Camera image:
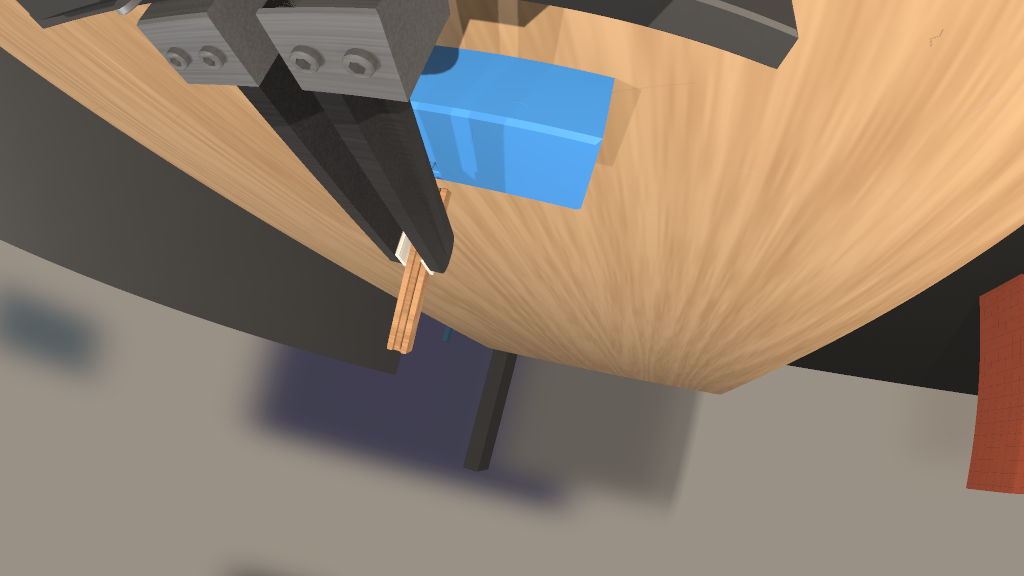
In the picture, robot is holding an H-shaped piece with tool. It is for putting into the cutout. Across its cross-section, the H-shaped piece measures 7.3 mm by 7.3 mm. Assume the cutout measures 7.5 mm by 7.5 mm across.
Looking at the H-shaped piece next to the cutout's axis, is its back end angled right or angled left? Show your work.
Tip at (439, 188)
50 mm back along its center line: (404, 326)
If it were straight, that would be at (396, 326)
The difference has a component of 9.4 px right
At about 2.93 px/mm, that's 9.4 / 2.93 = 3.2 mm
Its back end leans asin(3.2 / 50) = 4° that way, so its tip points left
=> right
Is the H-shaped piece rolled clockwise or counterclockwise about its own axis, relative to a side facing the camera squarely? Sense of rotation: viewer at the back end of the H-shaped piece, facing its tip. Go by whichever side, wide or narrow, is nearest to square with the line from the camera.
counterclockwise
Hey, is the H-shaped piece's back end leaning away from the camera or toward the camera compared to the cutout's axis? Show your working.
If it were straight, the H-shaped piece would be seen about 68° from end-on
It's seen about 82° from end-on
Its back end leans 82 - 68 = 14° away from the camera, so its tip points toward the camera
=> away
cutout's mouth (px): (427, 165)
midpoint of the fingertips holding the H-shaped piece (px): (425, 253)
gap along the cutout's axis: 7.4 mm
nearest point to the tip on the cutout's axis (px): (420, 183)
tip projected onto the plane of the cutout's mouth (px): (446, 170)
